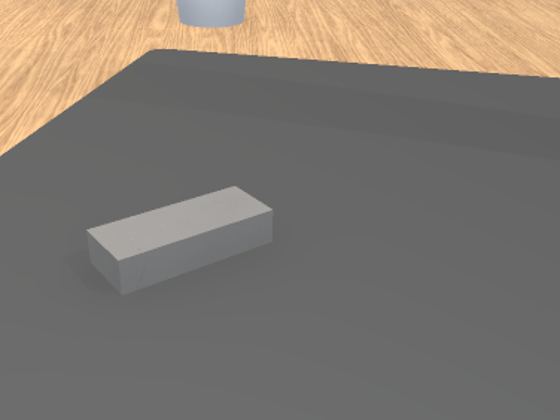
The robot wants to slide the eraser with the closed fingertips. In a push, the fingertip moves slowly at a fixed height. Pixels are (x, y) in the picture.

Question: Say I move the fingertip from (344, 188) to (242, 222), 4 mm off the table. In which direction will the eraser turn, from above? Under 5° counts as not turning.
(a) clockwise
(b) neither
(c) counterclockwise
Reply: b
